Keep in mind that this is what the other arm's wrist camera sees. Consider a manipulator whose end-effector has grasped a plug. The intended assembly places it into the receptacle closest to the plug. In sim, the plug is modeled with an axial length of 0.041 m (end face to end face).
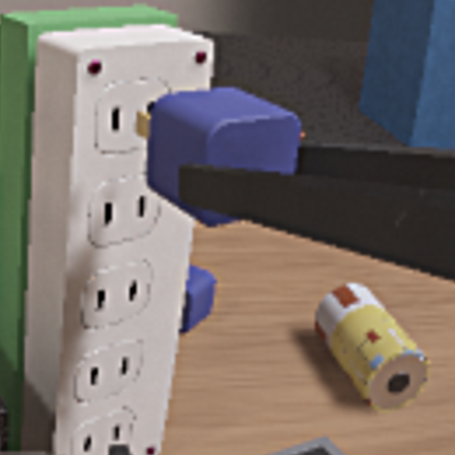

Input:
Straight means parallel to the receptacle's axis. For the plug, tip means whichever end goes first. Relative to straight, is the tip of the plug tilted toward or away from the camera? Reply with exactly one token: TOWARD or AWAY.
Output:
AWAY

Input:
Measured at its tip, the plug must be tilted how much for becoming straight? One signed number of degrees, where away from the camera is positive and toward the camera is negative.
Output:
-4°

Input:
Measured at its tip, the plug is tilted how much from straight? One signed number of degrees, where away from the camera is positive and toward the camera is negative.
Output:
+4°

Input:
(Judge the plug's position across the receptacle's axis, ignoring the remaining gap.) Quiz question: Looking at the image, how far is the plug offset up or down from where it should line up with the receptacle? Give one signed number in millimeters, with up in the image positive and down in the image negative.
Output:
+2 mm

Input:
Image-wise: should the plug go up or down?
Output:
Down

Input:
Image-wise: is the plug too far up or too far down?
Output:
Too far up

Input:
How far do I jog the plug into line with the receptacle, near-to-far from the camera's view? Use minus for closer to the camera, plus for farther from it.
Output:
+6 mm

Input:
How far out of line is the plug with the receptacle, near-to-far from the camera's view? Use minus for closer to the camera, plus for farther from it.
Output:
-6 mm

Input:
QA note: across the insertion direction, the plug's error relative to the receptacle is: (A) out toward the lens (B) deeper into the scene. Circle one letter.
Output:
A
